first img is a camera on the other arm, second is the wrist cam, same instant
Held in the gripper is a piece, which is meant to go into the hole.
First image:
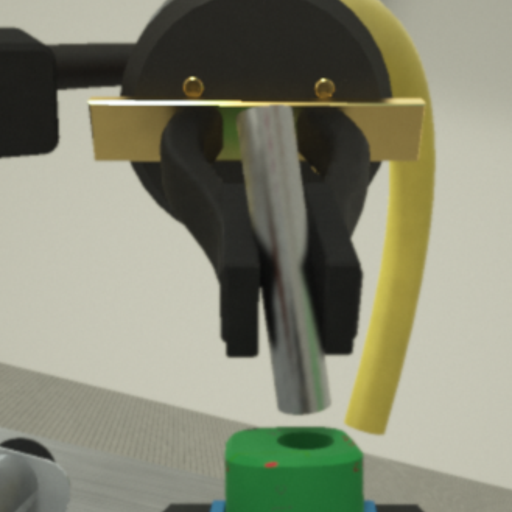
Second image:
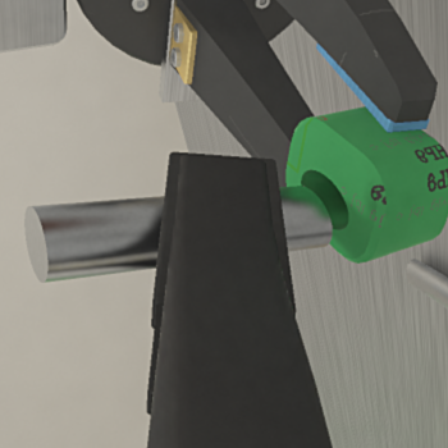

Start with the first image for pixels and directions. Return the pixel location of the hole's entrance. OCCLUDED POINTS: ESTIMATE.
[305, 440]
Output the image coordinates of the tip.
[304, 404]
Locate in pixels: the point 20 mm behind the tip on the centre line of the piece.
[286, 278]
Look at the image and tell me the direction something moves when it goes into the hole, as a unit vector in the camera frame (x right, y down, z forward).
[0.02, 1.00, 0.02]
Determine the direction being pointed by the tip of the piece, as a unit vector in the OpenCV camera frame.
[0.14, 0.99, 0.10]
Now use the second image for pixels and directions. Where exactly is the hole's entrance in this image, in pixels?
[323, 199]
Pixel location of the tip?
[309, 216]
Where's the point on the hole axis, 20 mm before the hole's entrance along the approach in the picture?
[222, 226]
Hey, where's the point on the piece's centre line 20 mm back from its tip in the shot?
[201, 226]
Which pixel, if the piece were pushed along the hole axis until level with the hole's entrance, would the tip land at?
[333, 209]
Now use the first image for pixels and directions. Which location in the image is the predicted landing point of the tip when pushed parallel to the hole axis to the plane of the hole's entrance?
[304, 436]
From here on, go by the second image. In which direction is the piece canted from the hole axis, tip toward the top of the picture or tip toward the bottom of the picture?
Down
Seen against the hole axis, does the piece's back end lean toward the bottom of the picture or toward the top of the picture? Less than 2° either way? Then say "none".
Up
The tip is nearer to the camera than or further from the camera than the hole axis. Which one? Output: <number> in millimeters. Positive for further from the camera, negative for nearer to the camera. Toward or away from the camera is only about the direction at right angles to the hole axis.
-2
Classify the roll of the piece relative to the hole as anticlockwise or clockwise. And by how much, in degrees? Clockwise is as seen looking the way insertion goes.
Anticlockwise, 1°
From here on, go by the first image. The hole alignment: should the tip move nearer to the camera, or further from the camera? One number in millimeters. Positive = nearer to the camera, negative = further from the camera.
3
